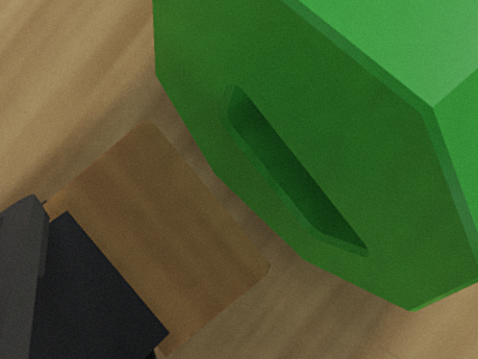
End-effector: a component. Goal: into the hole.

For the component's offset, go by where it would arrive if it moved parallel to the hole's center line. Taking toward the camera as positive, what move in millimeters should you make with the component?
2.7 mm
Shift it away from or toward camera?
Toward
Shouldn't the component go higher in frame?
No
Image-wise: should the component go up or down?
Down
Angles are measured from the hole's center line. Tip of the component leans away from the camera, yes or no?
No
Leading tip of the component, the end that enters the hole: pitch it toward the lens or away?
Away
